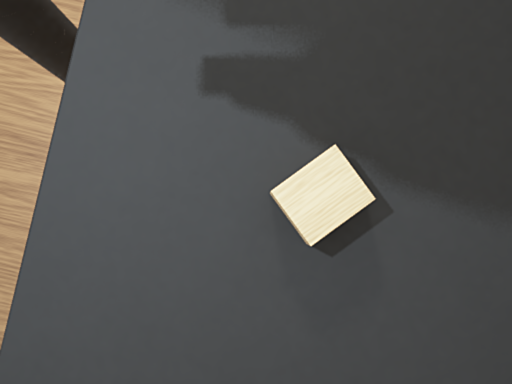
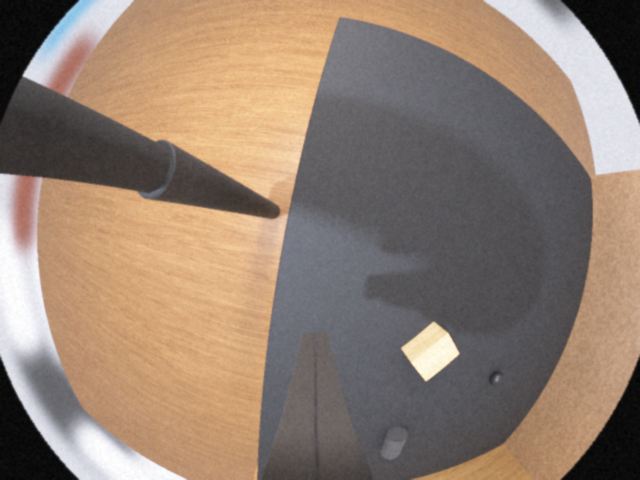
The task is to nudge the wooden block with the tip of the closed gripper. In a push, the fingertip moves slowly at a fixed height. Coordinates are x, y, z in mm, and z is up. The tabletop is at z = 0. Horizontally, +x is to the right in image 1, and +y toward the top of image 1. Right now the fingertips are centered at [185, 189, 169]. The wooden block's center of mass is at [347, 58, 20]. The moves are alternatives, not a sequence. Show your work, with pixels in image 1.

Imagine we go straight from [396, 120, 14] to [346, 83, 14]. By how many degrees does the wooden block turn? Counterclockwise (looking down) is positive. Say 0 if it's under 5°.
Center of mass: [320, 195]
Path: [378, 121] to [317, 165]
Looking along the push, its line passes 22 mm right of the center of mass.
Pushing on the right turns it counterclockwise.
Answer: 22

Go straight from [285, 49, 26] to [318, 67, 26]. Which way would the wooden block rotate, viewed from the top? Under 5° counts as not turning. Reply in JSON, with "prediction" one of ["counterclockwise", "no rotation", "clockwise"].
Center of mass: [320, 195]
Path: [243, 205] to [284, 184]
Looking along the push, its line passes 22 mm left of the center of mass.
Pushing on the left turns it clockwise.
Answer: {"prediction": "clockwise"}

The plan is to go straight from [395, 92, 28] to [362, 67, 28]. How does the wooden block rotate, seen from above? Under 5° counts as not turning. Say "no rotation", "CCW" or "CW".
Center of mass: [320, 195]
Path: [380, 153] to [339, 183]
The line of the push goes through the center of mass.
That leaves almost no lever to turn it.
Answer: no rotation
